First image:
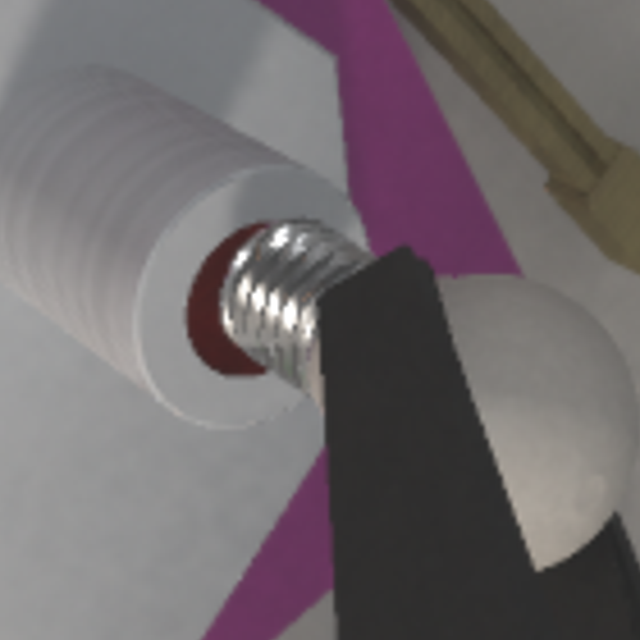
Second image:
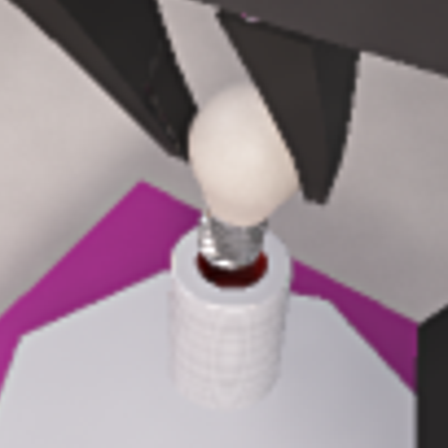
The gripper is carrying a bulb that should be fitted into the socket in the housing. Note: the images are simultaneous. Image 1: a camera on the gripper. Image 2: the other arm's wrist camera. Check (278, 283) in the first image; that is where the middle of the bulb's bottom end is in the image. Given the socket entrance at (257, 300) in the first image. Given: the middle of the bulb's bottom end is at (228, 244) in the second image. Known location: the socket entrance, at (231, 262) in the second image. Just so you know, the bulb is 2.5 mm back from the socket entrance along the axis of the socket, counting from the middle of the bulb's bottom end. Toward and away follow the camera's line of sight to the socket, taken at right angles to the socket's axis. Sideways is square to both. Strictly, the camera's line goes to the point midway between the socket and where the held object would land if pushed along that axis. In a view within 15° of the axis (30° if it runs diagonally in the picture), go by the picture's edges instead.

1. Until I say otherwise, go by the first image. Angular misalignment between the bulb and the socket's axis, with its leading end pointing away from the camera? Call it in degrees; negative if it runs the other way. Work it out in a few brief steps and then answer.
If it were straight, the bulb would be seen about 39° from end-on
It's seen about 45° from end-on
Its rear end leans 45 - 39 = 6° away from the camera, so its leading end points towards the camera
So: -6

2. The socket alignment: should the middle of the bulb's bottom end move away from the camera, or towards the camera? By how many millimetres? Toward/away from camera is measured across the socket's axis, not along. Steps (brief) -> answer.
The first image: leading end at (278, 283), socket at (257, 300)
The second image: leading end at (228, 244), socket at (231, 262)
Let g be the gap along the axis, d the offset away from the first image's camera, and s the offset downward in the first image
s ≈ -2.0 mm
In the first image it looks 0.6 mm out along the axis: 0.63 g + 0.78 d + 0.01 s = 0.6
In the second image it looks -0.9 mm across the axis (right is positive): 0.99 d - 0.15 s = -0.9
Solving: g = 2.5 mm, d = -1.2 mm
So: away, 1.2 mm
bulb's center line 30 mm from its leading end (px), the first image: (532, 455)
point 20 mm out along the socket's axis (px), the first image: (401, 394)
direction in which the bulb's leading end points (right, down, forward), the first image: [-0.45, -0.42, 0.79]
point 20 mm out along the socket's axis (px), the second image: (238, 183)
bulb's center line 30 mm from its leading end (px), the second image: (257, 126)
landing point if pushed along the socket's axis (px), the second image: (227, 254)
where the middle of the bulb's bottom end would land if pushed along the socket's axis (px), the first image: (260, 272)

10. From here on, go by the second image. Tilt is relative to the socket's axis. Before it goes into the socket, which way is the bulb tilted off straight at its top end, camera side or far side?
Camera side

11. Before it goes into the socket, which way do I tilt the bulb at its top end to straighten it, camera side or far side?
Far side
